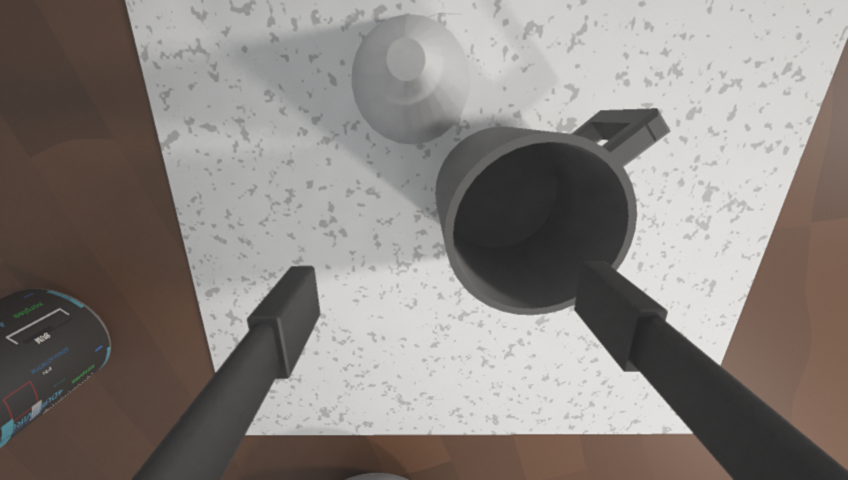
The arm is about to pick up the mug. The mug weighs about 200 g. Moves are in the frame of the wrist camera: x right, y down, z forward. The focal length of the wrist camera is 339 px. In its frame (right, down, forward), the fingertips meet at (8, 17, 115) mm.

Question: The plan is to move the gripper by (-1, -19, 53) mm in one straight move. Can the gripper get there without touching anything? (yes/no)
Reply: yes
